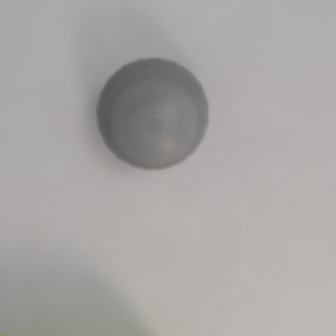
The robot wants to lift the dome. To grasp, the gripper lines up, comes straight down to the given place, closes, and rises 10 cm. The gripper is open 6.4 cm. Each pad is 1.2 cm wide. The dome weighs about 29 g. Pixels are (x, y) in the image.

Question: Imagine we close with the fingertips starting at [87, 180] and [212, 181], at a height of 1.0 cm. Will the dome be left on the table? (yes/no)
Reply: yes
